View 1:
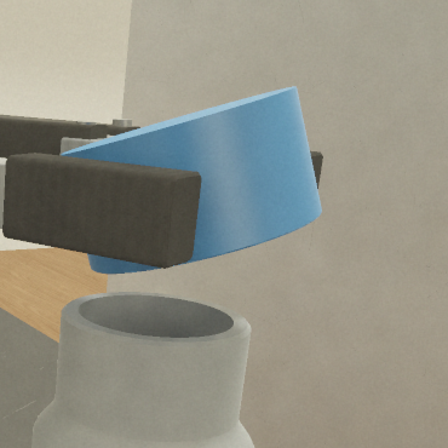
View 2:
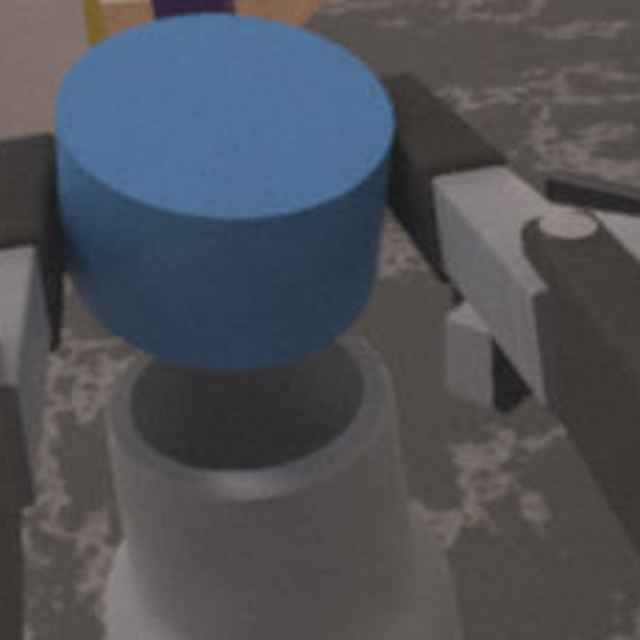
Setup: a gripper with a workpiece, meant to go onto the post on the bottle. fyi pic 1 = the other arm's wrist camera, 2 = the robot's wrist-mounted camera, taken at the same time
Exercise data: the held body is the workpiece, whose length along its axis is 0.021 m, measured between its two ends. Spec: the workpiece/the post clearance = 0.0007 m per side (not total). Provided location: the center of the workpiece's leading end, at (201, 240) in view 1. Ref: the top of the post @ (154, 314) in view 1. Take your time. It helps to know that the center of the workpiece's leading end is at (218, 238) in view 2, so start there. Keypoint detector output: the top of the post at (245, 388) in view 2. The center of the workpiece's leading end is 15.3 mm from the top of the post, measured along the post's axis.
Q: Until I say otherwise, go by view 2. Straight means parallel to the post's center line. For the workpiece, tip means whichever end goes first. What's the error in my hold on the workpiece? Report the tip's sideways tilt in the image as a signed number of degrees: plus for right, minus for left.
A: -8°
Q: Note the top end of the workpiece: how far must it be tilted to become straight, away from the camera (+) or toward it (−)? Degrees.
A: 17°
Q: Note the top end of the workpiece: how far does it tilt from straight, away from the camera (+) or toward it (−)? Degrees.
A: -17°
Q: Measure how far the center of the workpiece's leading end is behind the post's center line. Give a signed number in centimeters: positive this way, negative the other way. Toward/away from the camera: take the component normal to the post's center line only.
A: 0.8
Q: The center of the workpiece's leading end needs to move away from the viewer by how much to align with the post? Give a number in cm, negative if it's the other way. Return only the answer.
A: -0.8
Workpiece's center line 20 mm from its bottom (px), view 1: (175, 127)
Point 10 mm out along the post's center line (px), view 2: (233, 309)
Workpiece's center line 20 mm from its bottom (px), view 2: (221, 108)
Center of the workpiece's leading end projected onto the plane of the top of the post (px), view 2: (236, 352)
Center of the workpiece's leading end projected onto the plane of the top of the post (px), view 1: (192, 323)
